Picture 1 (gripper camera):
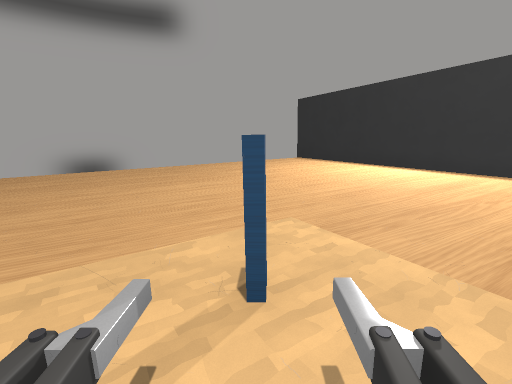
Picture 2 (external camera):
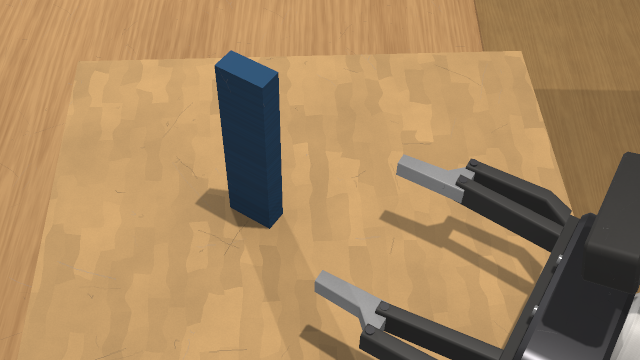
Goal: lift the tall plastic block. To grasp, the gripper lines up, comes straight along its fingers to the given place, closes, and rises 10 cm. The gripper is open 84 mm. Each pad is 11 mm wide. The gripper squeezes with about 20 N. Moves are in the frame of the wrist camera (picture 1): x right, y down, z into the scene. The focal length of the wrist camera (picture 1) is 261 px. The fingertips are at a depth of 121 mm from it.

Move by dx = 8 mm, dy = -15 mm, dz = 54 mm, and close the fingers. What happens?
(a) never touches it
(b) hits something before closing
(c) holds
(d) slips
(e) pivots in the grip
a
